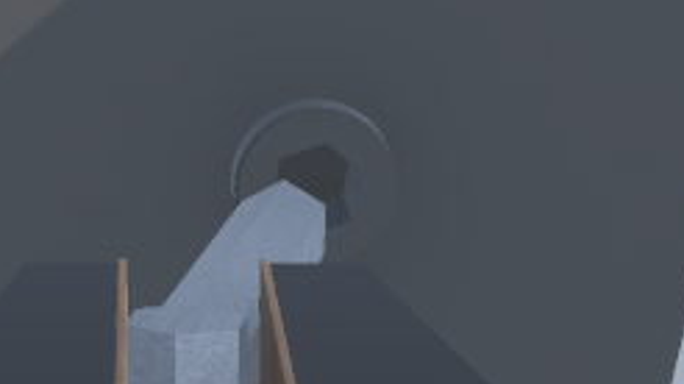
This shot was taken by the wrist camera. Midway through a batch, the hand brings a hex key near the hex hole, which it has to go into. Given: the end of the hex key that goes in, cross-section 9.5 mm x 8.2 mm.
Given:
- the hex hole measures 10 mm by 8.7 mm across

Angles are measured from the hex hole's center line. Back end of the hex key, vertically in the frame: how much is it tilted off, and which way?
2.4°, up
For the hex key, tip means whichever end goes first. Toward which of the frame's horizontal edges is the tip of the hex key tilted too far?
Toward the bottom edge
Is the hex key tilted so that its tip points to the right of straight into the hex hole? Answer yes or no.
yes
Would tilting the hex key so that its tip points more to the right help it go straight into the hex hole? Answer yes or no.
no
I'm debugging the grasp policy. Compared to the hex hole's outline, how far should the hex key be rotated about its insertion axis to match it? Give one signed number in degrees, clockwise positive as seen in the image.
10.3°
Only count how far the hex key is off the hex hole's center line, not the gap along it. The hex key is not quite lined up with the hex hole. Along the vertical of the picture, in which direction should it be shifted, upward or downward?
Upward
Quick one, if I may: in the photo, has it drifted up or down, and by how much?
Down, 1.4 mm
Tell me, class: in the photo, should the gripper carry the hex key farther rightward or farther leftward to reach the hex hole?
It should carry it farther rightward.
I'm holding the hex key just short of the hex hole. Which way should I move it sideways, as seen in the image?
Right.
